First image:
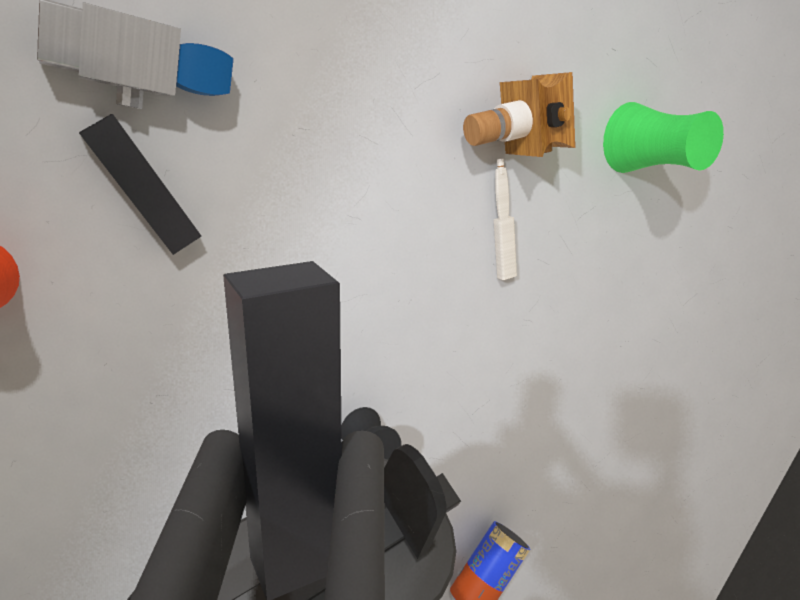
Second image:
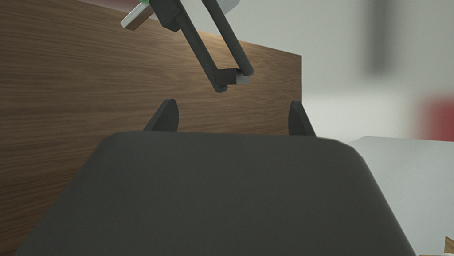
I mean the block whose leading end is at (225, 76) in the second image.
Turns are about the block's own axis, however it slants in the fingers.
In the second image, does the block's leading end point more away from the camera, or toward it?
Toward
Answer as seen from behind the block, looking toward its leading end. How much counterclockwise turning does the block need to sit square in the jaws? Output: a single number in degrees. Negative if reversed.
-28
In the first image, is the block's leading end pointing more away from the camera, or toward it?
Away
